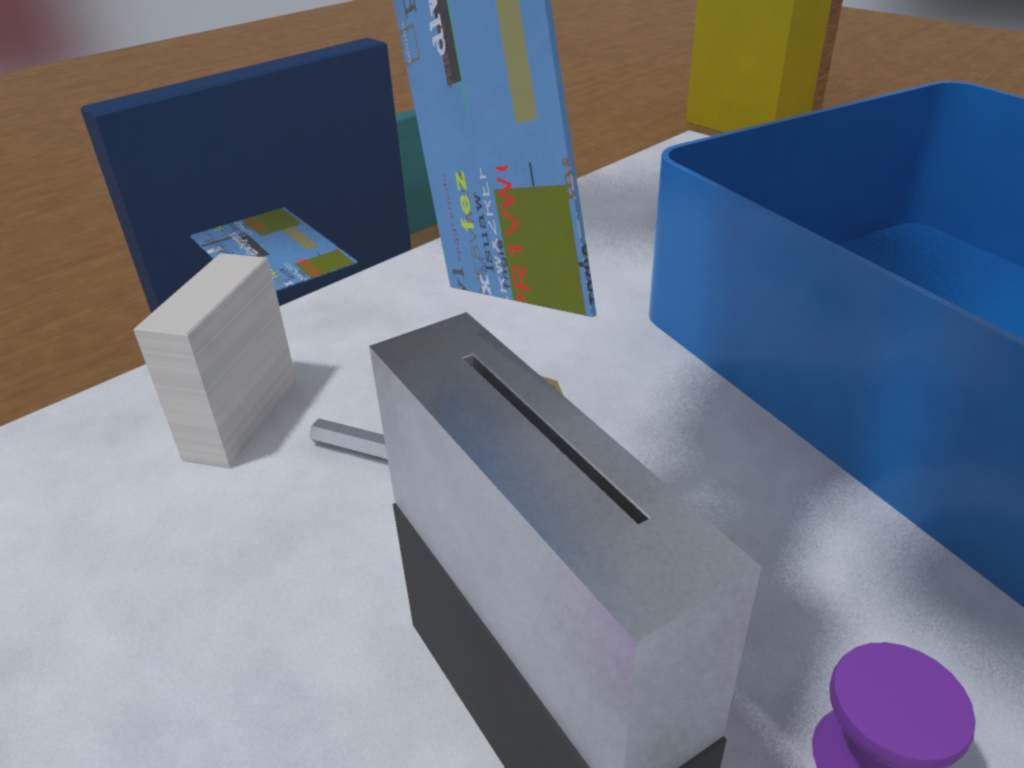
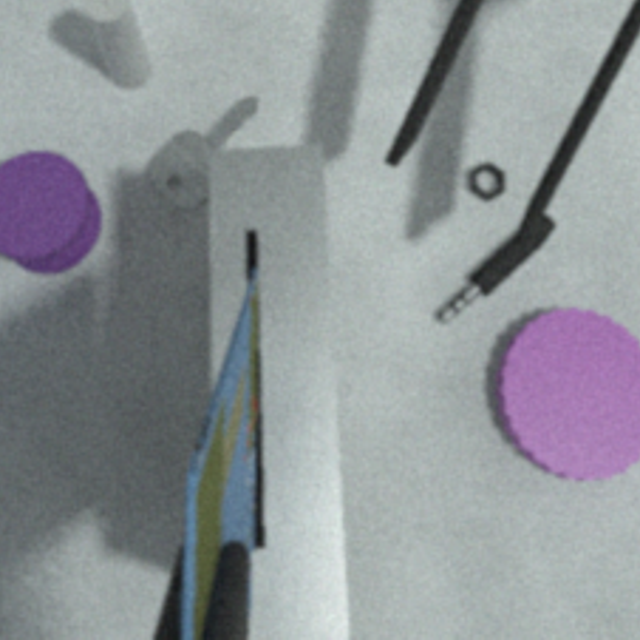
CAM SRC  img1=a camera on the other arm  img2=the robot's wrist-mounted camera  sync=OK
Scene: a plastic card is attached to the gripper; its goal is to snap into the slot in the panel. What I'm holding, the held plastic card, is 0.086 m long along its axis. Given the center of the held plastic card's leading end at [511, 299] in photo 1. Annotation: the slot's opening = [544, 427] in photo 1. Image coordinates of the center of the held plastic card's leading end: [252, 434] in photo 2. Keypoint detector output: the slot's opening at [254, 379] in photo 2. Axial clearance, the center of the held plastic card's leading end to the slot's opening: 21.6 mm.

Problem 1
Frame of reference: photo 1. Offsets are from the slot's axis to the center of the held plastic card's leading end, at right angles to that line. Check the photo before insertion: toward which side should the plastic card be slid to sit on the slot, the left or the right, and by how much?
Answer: The right, 5.3 mm
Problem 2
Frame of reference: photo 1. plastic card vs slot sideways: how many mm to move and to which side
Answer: 5.3 mm, right
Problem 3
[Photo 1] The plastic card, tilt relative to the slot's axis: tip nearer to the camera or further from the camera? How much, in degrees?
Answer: 20° nearer
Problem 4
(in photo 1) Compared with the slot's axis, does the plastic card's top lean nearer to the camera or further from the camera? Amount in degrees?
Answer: 20° further
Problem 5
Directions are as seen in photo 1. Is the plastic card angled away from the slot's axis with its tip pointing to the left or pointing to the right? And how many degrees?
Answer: 8° right
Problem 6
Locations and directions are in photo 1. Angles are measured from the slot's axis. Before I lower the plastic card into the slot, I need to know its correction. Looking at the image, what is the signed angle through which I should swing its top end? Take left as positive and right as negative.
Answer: -8°
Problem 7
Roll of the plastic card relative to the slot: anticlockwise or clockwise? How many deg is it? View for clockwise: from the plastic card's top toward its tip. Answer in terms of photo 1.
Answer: 4° clockwise
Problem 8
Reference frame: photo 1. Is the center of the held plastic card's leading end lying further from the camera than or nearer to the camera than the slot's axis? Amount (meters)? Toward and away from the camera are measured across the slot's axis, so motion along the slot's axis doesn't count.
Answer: 0.0085 m further
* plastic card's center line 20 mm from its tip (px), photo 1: [490, 181]
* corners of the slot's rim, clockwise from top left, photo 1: [464, 358], [473, 354], [648, 516], [637, 522]
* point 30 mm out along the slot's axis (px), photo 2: [250, 365]
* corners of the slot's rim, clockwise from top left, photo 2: [246, 231], [256, 231], [264, 546], [252, 546]
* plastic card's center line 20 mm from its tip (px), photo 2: [243, 484]
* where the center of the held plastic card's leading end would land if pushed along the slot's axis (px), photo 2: [255, 438]
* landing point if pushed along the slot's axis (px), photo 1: [515, 399]
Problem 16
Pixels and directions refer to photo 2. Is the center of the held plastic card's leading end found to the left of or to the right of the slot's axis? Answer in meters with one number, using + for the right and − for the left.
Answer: 0.0004
